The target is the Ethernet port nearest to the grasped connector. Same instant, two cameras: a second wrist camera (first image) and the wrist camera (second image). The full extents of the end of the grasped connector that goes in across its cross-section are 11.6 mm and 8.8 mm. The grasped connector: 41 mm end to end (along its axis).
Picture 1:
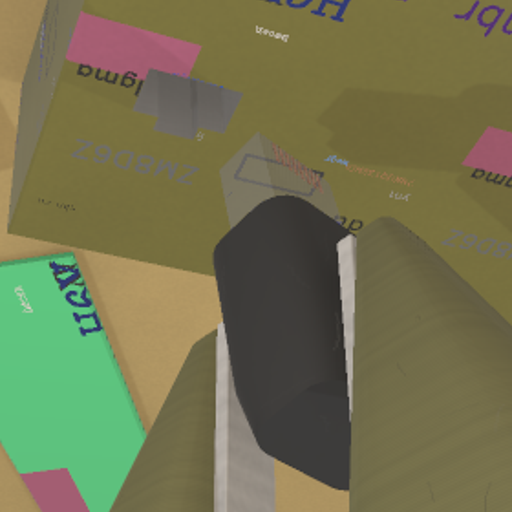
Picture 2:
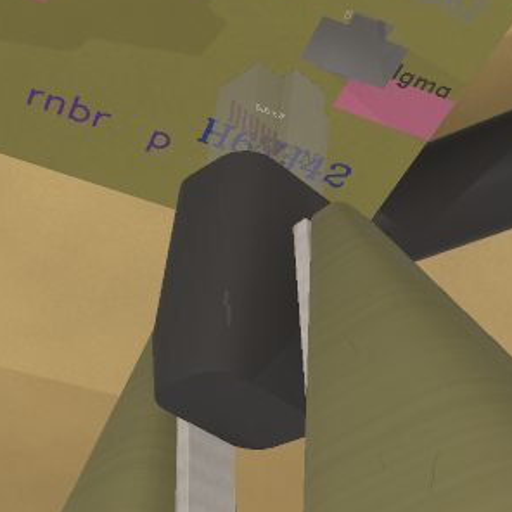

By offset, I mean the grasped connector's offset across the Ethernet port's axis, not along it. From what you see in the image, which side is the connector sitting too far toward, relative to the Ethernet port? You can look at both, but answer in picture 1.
The right
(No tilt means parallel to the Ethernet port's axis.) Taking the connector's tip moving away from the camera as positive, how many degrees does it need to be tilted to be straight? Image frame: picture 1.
-8°
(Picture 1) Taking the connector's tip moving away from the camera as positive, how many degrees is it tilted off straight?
8°
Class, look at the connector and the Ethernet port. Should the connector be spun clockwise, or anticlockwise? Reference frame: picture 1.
anticlockwise
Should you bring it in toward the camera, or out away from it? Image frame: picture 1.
In toward the camera
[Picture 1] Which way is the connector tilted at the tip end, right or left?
Left
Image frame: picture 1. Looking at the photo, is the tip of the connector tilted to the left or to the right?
To the left.
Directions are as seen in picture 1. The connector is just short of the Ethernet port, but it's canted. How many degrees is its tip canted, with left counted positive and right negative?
+4°
